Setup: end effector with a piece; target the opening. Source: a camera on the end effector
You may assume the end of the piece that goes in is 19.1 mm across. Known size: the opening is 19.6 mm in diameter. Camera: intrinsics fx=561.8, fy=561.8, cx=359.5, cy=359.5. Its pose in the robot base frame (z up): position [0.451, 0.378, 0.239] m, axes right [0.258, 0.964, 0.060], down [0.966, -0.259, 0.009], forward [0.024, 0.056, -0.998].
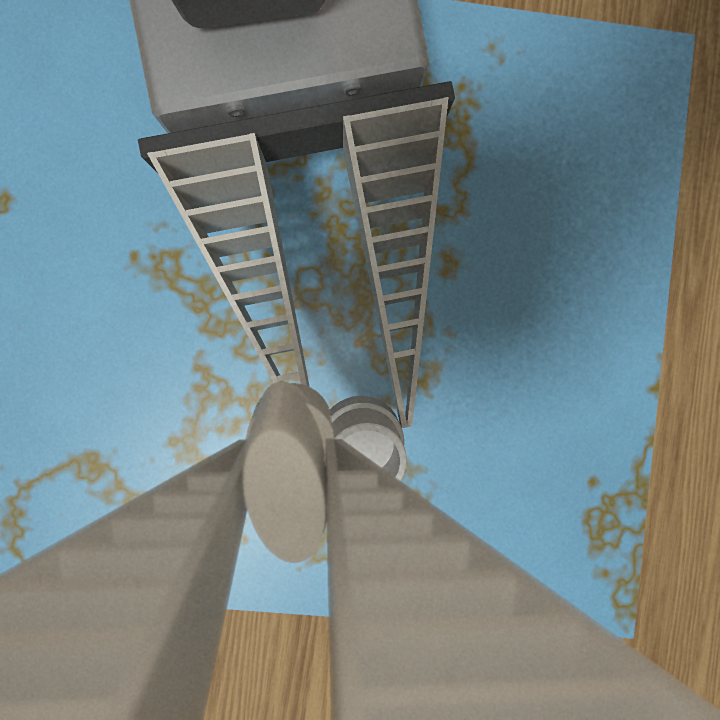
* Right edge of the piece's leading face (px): [329, 417]
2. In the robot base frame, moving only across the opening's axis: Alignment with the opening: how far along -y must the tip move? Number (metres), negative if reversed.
-0.0145
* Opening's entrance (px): [366, 462]
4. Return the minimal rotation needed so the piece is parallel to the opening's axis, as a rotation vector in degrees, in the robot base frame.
[1, 1, 0]
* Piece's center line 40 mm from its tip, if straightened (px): [282, 491]
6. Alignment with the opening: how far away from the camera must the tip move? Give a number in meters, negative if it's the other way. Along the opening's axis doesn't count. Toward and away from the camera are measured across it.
0.0206
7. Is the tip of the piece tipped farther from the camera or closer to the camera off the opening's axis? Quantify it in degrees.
Farther, 1.3°
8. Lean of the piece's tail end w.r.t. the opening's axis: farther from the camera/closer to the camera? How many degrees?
Closer, 1.3°
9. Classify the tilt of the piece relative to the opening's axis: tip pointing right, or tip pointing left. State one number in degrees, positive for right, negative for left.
-1.0
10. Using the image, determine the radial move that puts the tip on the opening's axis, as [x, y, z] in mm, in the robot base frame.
[23.5, 14.5, -4.2]
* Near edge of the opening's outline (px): [364, 430]
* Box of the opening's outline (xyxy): [332, 430, 400, 494]
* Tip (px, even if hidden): [292, 419]
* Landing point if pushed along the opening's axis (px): [295, 398]
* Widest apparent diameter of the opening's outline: 68 px
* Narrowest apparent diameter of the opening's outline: 63 px
